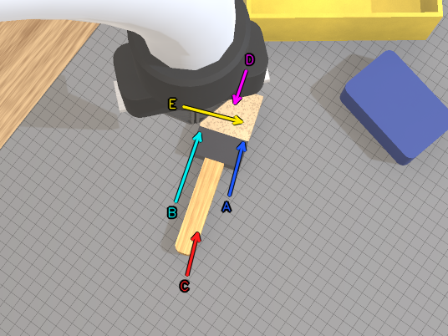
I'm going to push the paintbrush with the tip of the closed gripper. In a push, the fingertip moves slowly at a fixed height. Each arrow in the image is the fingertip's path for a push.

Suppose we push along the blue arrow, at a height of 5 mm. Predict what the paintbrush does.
It slides, and turns counterclockwise by about 20° (seen from above).
